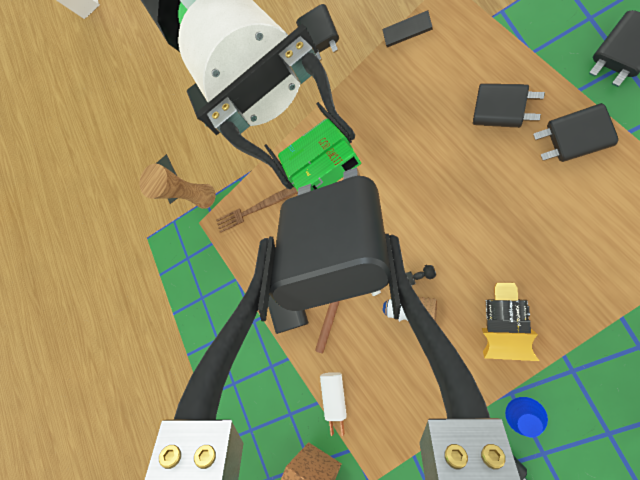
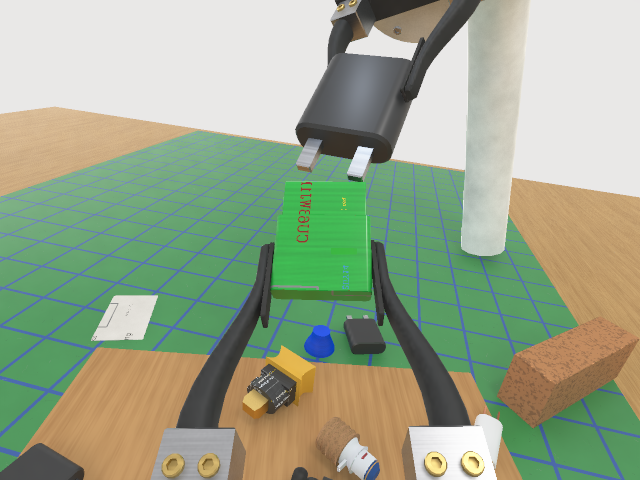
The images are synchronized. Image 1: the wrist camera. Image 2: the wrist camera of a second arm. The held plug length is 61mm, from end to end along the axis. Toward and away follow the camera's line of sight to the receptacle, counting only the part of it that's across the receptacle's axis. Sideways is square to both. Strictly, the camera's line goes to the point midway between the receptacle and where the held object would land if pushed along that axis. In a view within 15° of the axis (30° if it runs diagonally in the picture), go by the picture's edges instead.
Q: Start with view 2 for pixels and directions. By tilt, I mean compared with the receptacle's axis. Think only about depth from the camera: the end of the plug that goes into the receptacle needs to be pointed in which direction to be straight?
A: Toward the camera

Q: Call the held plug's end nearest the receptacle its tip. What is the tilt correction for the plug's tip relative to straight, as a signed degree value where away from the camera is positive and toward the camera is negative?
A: -2°

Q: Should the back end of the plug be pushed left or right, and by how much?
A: Left, 18°

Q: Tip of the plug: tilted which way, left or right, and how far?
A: 18° to the left

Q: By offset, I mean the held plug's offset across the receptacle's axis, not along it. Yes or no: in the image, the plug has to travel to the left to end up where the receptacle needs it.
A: Yes

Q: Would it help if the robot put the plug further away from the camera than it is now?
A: Yes

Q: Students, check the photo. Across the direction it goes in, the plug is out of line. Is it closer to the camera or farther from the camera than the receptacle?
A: Closer
